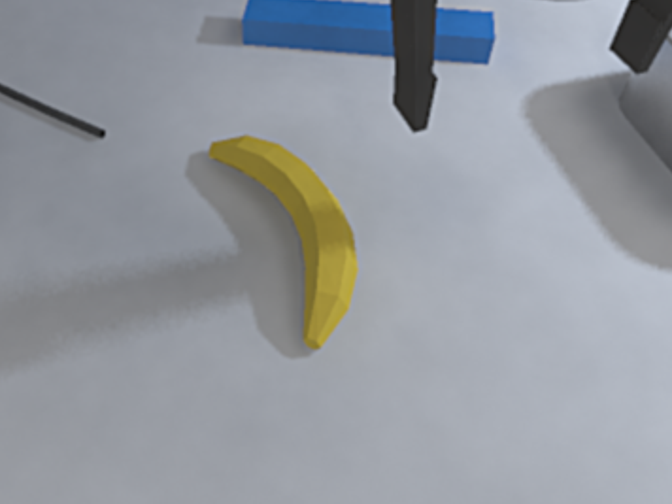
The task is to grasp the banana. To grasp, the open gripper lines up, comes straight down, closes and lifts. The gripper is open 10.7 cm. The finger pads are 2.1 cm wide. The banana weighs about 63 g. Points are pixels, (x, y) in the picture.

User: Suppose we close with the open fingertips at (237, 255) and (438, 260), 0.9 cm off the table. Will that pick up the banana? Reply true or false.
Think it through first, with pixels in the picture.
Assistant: Way in: clear.
The fingers overlap it by 1.6 cm from their tips.
Width at the pads: 3.0 cm
Once gripped, the pads press on it head-on.
Weight: about 63 g
Center of mass: (301, 213), 3.5 cm horizontally from the middle of where it's gripped
The pads can hold that.
Answer: true
